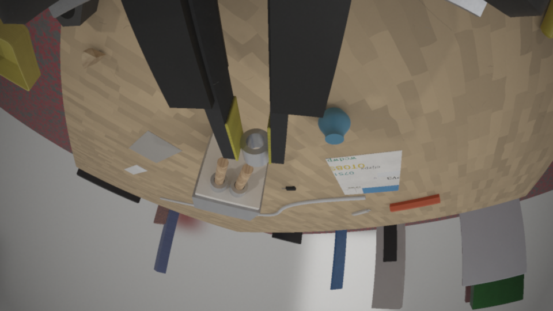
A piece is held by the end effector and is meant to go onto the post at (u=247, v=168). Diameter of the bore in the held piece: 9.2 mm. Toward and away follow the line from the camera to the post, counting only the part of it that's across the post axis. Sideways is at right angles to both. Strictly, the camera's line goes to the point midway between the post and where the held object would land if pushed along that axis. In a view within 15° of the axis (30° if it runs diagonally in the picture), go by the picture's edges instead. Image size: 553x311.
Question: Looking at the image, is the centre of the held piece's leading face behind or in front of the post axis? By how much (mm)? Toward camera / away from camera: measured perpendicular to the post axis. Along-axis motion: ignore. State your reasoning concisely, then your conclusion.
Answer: Leading end at [257, 154], post at [247, 168]
Gap along the axis ≈ 37.2 mm
Pushed straight on, it lands at [245, 177]
Its miss has a component of 9.0 px toward the viewer
Scale that way ≈ 1.33 px/mm
Offset = 9.0 / 1.33 = 6.8 mm
Final answer: 6.8 mm in front
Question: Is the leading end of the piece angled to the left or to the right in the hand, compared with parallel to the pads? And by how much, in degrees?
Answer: 0°
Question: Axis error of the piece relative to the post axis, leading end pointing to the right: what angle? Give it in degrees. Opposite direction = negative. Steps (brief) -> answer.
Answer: Leading end at [257, 154]
10 mm back along its center line: [255, 144]
If it were straight, that would be at [261, 146]
The difference has a component of 5.9 px to the left
At about 2.01 px/mm, that's 5.9 / 2.01 = 2.9 mm
Its tail end leans asin(2.9 / 10) = 17° that way, so its leading end points to the right
Final answer: +17
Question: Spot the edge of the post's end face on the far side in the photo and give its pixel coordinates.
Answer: [250, 164]
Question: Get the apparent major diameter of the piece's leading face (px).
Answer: 28
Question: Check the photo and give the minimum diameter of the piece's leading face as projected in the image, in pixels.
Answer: 24
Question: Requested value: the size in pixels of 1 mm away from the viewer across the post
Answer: 1.3
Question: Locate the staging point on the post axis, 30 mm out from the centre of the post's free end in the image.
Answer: [257, 149]
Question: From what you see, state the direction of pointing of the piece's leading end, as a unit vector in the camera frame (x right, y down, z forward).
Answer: [0.00, 0.49, 0.87]
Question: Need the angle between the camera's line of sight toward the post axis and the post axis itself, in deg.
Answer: 24
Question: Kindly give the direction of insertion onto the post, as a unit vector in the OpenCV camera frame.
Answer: [-0.29, 0.42, 0.86]
